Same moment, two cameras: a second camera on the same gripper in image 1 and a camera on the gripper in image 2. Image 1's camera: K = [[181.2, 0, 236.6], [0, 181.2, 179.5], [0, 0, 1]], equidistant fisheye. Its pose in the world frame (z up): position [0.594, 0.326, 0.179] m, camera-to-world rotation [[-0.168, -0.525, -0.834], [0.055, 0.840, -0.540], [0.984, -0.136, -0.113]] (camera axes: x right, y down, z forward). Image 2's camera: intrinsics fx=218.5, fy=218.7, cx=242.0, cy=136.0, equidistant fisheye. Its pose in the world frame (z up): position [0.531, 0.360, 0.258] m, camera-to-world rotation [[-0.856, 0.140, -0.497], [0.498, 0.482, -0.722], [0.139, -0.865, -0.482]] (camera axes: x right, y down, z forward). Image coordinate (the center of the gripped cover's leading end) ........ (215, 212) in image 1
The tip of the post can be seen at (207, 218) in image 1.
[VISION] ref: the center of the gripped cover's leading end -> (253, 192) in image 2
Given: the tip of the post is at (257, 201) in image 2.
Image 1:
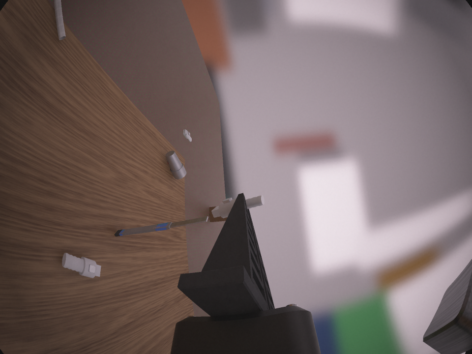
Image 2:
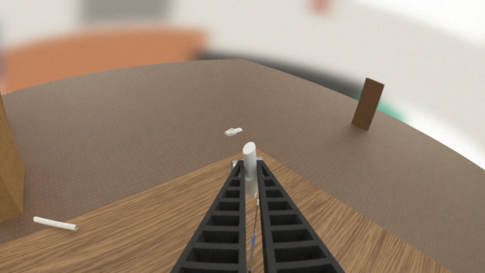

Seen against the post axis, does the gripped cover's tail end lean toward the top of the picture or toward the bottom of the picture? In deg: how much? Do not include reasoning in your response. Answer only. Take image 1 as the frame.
Up, 2 degrees

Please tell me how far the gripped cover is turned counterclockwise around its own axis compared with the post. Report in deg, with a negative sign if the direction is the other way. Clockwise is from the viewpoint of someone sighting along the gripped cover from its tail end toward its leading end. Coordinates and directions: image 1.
-14

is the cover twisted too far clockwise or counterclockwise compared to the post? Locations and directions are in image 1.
clockwise

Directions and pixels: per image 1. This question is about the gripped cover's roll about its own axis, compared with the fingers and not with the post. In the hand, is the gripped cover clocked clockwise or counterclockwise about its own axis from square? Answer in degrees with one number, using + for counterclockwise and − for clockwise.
-19

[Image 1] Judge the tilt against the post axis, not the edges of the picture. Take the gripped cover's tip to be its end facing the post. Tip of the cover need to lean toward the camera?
Yes
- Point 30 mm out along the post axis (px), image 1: (238, 212)
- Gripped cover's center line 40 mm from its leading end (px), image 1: (255, 201)
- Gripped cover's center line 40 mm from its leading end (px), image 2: (249, 155)
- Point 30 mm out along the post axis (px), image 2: (260, 173)
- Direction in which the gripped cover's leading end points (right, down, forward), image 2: [0.09, 0.81, 0.58]
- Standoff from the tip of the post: 8.7 mm
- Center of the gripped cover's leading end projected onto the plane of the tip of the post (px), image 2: (252, 199)
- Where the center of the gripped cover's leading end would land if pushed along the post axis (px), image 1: (206, 213)

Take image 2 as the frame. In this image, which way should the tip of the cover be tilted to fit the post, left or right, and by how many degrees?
Left, 6 degrees

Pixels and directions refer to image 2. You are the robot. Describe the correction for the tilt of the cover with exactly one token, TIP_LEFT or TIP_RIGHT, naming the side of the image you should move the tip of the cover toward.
TIP_LEFT
